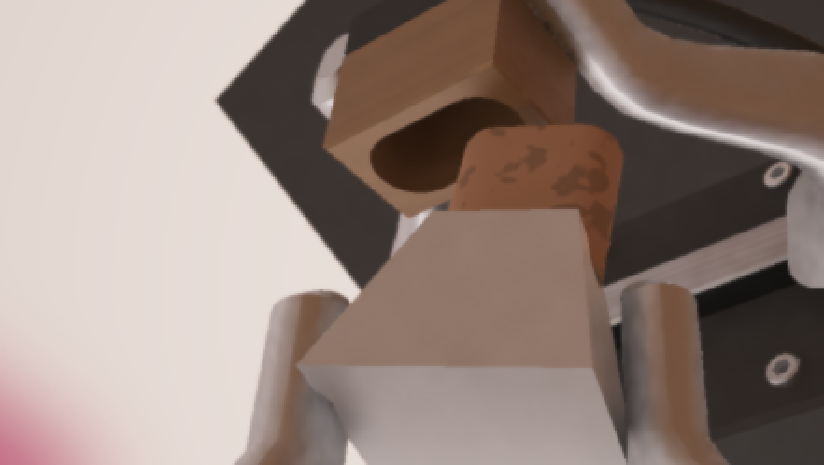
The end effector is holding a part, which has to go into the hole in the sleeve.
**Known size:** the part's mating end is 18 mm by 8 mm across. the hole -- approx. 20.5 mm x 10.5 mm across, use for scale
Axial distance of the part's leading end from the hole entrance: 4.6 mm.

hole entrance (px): [447, 147]
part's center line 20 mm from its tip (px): [512, 294]
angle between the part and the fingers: 10°
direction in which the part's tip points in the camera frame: [0.12, -0.80, 0.58]
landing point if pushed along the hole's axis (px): [547, 120]
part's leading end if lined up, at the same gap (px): [443, 176]
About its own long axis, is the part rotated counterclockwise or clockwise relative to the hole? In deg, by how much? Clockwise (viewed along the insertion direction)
23° clockwise
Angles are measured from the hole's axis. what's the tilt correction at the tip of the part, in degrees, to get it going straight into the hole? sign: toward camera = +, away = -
-3°
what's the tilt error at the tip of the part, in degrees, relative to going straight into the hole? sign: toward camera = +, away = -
+3°
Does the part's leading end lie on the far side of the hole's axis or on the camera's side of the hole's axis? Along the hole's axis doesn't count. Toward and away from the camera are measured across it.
camera's side
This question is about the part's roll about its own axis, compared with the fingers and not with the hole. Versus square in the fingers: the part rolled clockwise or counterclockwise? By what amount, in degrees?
10° counterclockwise
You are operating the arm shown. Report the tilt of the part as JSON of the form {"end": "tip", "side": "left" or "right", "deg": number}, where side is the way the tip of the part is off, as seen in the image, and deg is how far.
{"end": "tip", "side": "right", "deg": 6}
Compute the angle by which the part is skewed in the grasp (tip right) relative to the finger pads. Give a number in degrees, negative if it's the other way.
9
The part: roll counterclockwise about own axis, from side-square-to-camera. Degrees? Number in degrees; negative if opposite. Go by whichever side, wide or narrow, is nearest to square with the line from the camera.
22
